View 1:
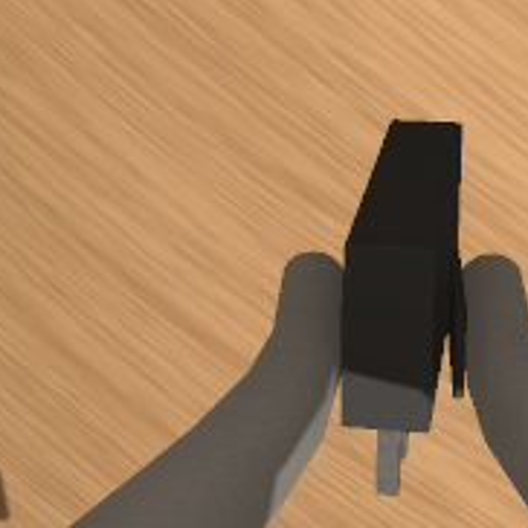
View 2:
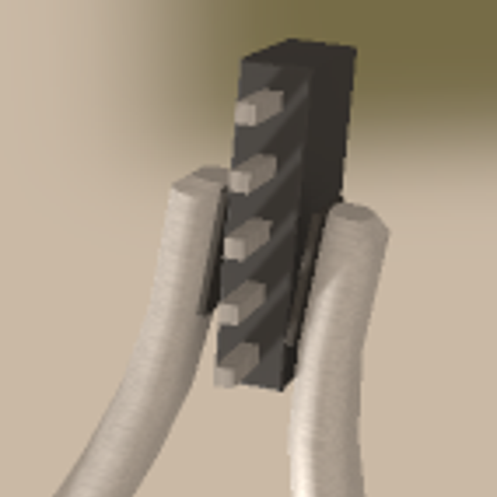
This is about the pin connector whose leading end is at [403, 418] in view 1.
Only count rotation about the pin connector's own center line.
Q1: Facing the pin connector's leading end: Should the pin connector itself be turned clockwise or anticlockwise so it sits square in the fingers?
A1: Clockwise

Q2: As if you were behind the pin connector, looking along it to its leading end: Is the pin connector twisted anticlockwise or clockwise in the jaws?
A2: Clockwise
